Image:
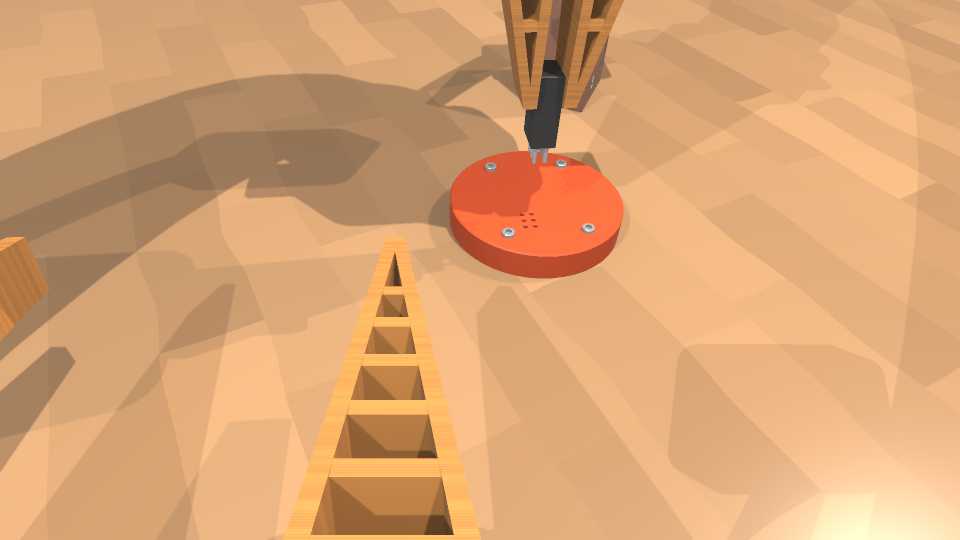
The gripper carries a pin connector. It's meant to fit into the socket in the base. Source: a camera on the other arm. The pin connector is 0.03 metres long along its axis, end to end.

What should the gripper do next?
It's lined up and straight, so guide it straight in.
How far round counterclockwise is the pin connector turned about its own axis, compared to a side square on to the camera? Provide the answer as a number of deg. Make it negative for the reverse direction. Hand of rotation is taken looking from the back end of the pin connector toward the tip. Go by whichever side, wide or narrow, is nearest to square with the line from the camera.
16
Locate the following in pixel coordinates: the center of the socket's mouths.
(528,220)
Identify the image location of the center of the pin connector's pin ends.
(537,156)
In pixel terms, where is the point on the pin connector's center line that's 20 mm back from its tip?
(544,100)
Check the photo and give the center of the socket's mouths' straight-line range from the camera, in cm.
21.1 cm
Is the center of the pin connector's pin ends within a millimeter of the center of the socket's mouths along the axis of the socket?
no
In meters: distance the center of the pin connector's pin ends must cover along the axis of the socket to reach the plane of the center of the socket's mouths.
0.0268 m
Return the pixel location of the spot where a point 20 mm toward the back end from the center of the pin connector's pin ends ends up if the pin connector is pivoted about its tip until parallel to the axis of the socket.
(544,99)
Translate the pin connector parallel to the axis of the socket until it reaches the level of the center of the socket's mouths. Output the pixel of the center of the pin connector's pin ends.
(528,219)
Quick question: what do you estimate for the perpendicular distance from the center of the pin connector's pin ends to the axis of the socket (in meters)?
0.0002
